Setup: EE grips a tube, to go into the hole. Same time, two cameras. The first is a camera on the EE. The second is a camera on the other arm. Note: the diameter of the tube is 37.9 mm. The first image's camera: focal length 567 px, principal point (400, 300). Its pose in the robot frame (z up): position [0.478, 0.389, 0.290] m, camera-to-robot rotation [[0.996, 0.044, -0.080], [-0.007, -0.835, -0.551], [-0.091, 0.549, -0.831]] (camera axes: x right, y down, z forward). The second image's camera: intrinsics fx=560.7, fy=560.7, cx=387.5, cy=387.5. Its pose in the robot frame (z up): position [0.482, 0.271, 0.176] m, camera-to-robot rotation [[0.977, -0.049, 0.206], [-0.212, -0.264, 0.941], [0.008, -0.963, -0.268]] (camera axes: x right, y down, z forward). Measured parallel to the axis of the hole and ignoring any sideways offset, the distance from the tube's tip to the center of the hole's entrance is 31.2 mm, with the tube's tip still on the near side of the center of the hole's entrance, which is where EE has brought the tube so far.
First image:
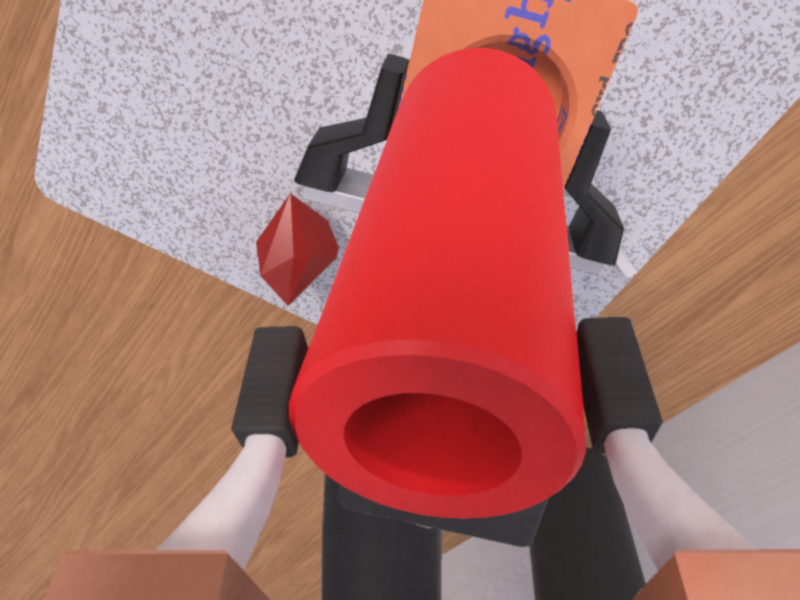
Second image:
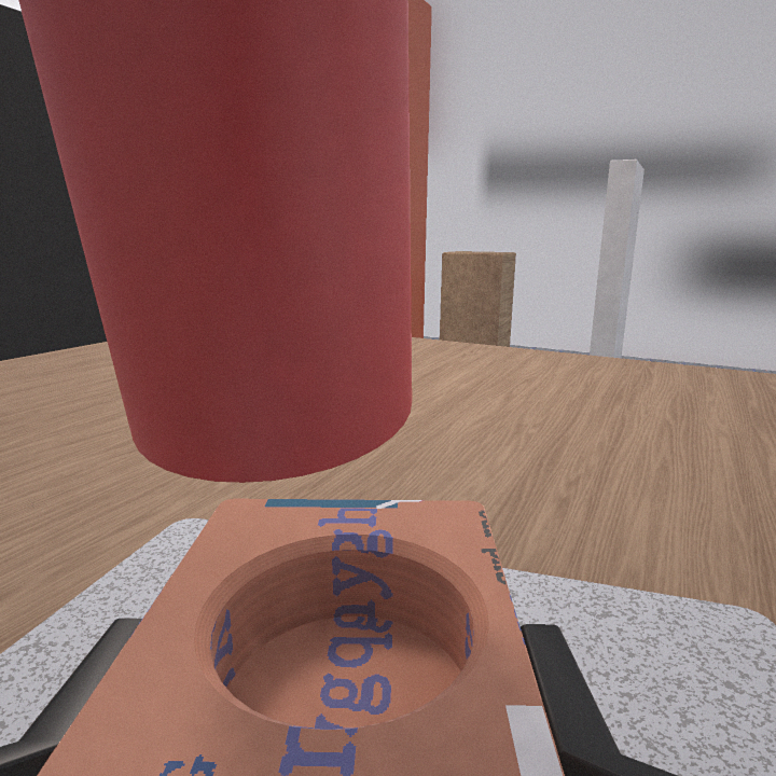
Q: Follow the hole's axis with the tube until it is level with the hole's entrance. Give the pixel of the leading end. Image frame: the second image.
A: (288, 595)
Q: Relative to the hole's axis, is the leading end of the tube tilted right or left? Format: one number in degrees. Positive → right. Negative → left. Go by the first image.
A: 3
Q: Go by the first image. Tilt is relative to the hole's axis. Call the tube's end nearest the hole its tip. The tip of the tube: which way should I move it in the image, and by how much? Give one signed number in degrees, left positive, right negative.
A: 3°
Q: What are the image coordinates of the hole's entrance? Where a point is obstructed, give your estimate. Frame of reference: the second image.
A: (344, 608)
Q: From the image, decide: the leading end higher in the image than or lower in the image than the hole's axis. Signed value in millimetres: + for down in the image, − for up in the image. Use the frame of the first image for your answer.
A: -5
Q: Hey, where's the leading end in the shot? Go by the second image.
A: (277, 403)
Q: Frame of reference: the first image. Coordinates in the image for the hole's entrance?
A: (501, 114)
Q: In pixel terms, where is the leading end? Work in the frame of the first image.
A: (475, 129)
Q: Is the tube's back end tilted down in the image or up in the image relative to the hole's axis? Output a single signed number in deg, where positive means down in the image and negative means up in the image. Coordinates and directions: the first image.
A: 10
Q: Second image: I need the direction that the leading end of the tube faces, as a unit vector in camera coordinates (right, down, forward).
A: [0.03, 0.90, 0.43]
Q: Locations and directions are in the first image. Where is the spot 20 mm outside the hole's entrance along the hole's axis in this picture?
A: (505, 135)
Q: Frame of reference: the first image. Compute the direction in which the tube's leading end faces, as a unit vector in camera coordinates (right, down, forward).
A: [0.16, -0.67, 0.72]
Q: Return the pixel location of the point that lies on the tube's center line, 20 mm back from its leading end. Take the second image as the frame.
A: (259, 261)
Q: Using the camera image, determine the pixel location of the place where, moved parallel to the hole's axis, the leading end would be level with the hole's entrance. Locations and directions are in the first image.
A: (474, 97)
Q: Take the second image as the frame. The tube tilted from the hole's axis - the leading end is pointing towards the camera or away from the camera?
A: away
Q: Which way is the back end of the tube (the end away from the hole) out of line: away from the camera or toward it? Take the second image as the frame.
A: Toward it
